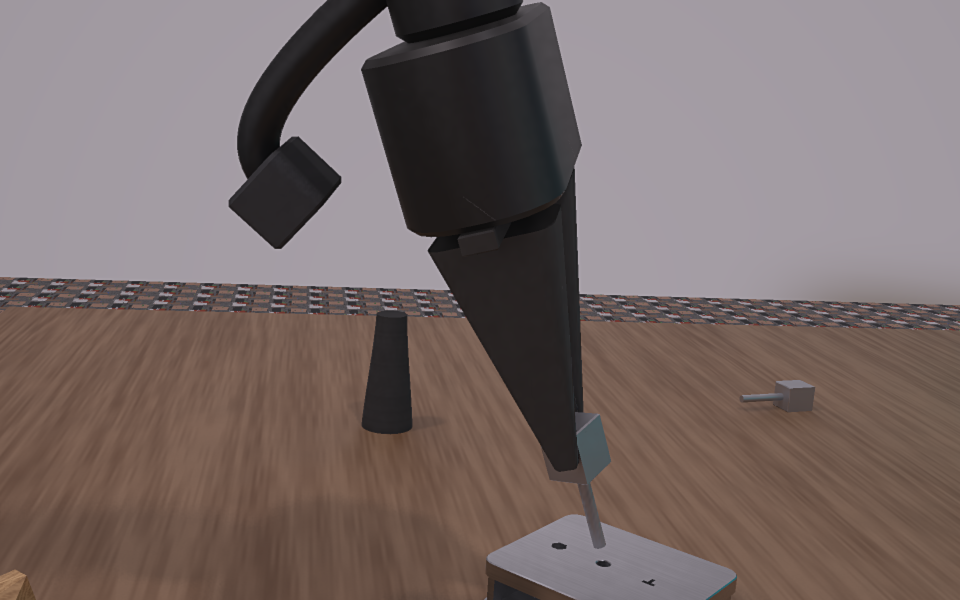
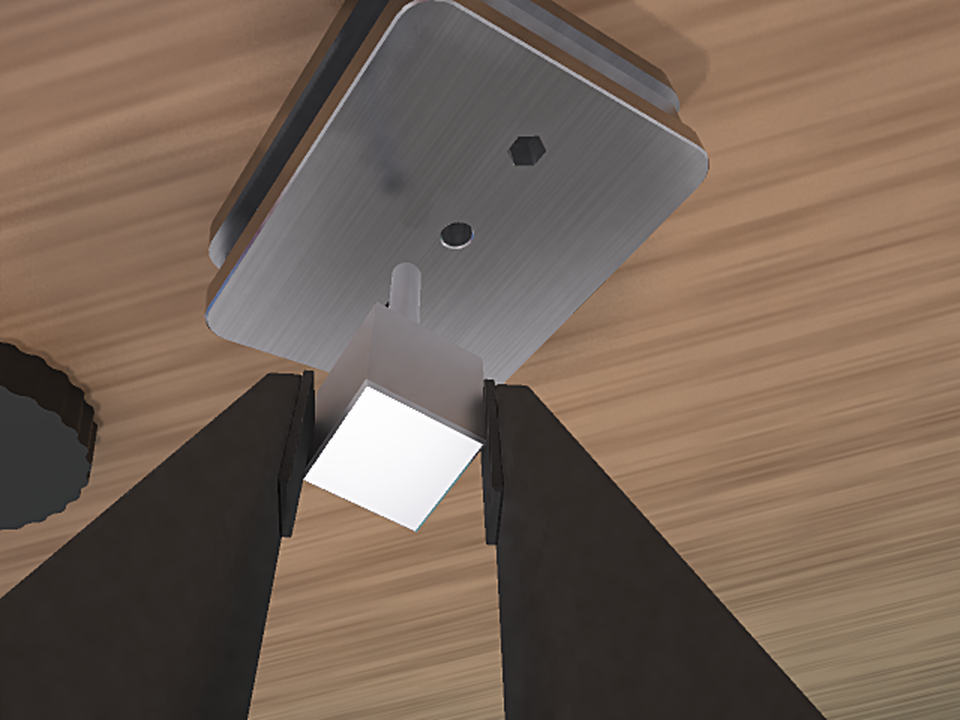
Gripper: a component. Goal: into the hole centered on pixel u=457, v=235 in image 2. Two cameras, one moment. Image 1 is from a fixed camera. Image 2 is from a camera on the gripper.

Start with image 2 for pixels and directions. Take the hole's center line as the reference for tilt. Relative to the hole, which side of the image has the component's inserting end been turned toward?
Right
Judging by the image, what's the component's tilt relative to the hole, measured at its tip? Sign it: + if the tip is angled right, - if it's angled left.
5°
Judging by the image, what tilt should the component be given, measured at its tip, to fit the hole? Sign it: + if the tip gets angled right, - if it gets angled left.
-5°
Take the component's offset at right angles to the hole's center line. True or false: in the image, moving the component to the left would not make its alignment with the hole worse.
False
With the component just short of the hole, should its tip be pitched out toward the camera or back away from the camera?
Out toward the camera
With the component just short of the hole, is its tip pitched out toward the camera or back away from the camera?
Back away from the camera
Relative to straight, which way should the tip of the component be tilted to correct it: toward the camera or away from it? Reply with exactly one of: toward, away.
toward
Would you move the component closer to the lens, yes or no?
No
